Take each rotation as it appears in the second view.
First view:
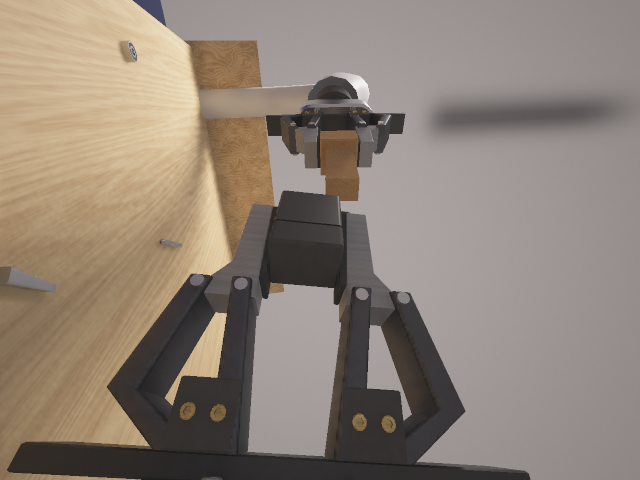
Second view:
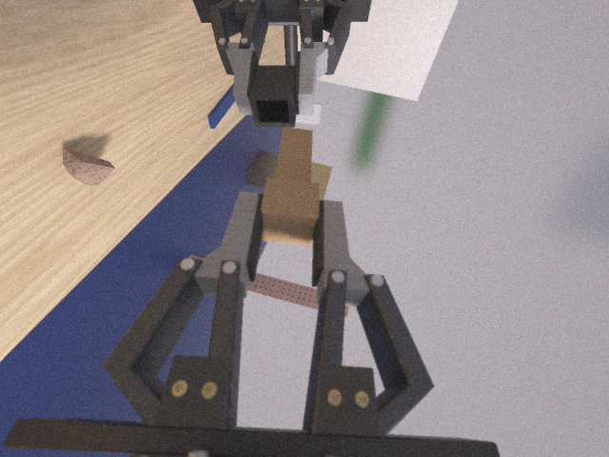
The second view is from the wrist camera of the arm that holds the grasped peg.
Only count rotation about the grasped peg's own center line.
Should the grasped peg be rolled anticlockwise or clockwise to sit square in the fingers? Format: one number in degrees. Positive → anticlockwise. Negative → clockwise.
0
